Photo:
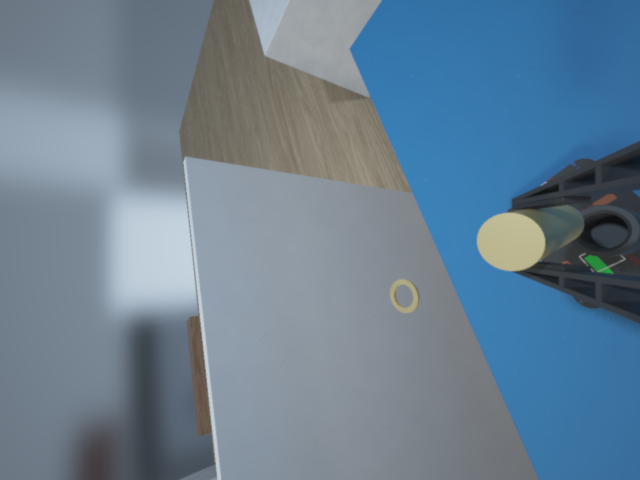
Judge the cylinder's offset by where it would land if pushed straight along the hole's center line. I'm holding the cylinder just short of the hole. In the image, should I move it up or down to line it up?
down
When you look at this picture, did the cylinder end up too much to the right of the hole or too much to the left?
left
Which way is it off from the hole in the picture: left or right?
Left
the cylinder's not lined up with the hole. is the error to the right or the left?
to the left
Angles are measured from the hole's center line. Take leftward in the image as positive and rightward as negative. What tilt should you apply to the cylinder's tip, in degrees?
-5°
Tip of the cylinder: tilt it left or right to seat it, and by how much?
Right by 5°
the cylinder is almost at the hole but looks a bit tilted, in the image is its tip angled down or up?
its tip is angled up.
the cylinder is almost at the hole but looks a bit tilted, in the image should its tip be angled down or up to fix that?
its tip should be angled down.
